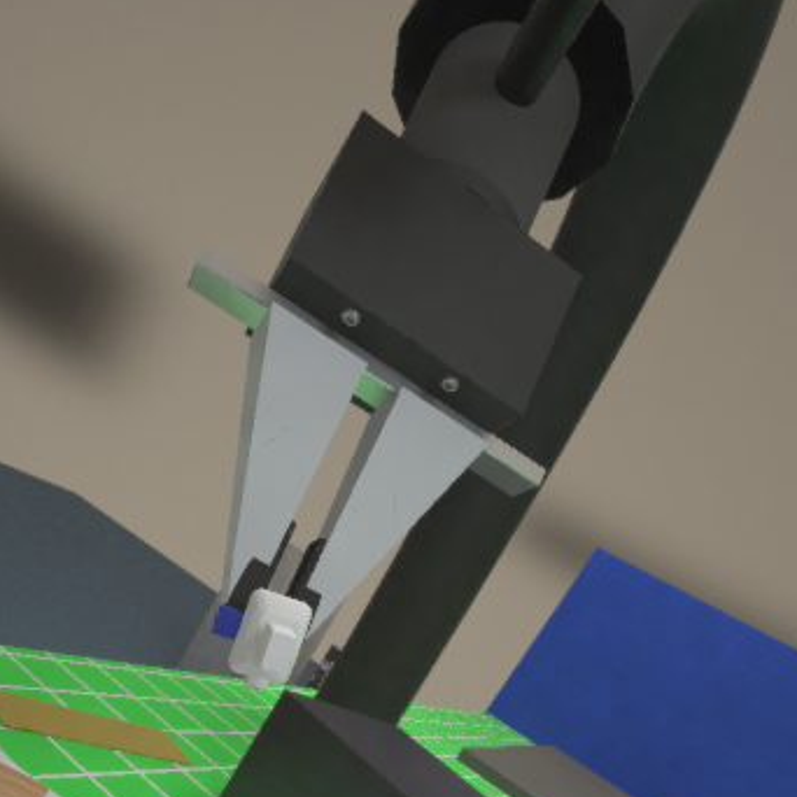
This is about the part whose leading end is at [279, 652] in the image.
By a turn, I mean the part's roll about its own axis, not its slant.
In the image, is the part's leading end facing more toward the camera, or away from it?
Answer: Toward

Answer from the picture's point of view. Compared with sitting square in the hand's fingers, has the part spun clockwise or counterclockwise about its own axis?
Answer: Counterclockwise

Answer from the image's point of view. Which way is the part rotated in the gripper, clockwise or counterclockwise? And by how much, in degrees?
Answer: 10° counterclockwise
